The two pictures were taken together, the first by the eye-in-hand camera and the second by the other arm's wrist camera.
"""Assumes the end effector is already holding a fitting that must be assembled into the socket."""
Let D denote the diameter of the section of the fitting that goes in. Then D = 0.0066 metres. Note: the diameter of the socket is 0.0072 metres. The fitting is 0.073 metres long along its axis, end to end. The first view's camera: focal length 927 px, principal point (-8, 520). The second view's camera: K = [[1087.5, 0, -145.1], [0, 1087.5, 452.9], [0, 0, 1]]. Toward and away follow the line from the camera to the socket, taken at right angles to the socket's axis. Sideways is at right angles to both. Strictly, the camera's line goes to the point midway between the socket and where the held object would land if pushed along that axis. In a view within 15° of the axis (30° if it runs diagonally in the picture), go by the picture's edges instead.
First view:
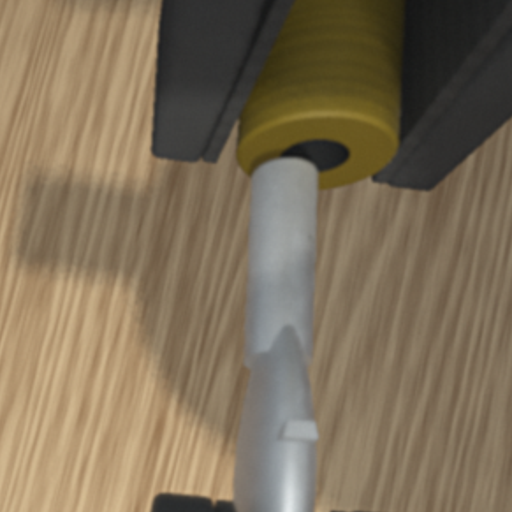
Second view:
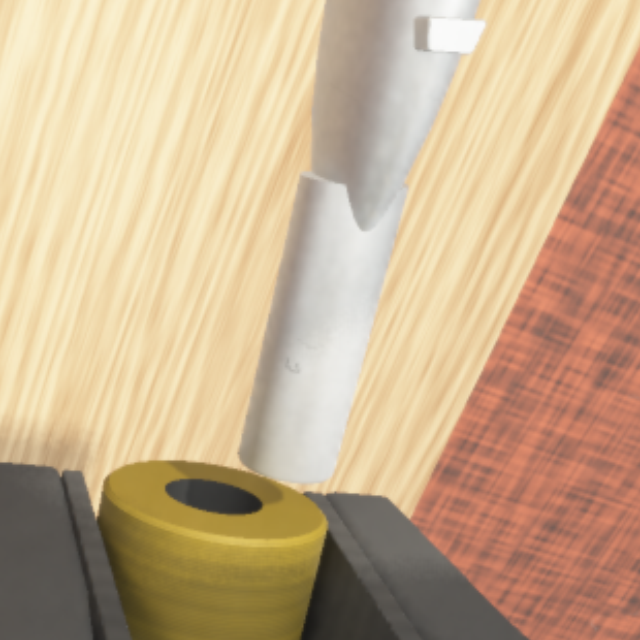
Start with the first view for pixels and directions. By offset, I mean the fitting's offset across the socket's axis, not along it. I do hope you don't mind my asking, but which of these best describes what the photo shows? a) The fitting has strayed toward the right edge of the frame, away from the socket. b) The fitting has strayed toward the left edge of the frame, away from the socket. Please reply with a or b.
b
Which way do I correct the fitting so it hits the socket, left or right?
right
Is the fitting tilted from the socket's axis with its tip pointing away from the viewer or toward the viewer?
away
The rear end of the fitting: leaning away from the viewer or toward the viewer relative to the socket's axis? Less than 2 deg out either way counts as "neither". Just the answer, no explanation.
toward
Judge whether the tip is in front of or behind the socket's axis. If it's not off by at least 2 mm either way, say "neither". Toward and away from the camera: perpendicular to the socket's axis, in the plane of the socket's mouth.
in front
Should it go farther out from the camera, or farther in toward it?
Farther out from the camera, 3.3 mm.
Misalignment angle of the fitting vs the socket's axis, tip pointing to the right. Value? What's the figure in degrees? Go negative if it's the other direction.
-1
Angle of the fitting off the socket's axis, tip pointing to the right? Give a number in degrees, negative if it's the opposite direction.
-1
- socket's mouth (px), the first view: (314, 156)
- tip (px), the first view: (284, 174)
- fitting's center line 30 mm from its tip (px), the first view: (274, 455)
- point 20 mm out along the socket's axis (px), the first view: (303, 337)
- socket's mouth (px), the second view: (213, 496)
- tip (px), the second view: (284, 465)
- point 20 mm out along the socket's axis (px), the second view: (267, 229)
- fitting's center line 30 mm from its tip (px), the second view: (392, 21)
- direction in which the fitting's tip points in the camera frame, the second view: [-0.07, 0.92, 0.39]
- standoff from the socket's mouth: 3.6 mm
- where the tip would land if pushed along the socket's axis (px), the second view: (273, 511)
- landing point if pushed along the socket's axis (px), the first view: (286, 141)
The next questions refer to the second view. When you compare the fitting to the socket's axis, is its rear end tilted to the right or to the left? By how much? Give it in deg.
right, 1 deg
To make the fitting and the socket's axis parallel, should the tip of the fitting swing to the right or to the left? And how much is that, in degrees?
right, 1 deg
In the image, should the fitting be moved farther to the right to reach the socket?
No
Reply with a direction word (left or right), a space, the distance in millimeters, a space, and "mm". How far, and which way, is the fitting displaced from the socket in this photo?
right 4.4 mm
